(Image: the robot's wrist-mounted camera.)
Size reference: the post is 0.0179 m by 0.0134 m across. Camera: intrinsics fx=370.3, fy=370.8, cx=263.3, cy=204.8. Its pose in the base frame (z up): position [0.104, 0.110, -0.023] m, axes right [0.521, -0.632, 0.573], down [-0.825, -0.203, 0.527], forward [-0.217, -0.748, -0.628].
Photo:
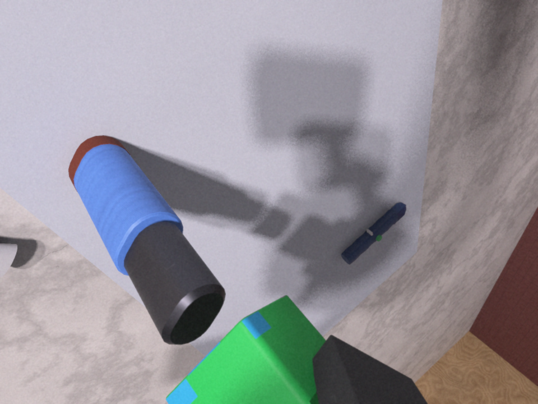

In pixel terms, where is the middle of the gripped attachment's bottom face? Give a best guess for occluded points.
(229, 343)

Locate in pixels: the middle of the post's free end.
(197, 319)

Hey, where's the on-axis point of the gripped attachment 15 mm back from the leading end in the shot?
(274, 402)

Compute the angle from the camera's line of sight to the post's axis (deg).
58 deg

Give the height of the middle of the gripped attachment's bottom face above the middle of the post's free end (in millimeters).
7.4 mm

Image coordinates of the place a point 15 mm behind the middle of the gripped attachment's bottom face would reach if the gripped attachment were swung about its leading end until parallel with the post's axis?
(269, 401)

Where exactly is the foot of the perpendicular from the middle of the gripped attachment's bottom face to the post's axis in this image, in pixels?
(213, 344)

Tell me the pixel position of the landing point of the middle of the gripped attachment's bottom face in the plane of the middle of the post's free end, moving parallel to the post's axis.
(213, 318)

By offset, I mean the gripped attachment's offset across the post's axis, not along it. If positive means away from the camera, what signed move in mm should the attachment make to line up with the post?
-3.9 mm

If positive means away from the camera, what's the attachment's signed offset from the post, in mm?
+3.9 mm

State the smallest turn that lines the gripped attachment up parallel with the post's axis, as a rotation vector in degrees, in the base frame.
[-18, 10, 0]

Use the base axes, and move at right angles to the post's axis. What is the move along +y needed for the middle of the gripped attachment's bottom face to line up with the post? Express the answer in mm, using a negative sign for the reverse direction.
4.9

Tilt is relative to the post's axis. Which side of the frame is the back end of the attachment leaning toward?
Right

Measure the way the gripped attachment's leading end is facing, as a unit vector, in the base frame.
[0.17, 0.31, -0.94]

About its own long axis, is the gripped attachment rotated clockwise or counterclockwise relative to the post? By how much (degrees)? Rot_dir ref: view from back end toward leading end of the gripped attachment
0 deg

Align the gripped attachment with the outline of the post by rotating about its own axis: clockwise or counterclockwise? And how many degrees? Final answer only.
0 deg

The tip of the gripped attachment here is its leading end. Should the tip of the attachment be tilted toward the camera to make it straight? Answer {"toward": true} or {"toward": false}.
{"toward": false}

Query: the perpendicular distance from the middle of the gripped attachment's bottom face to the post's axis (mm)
4.9 mm
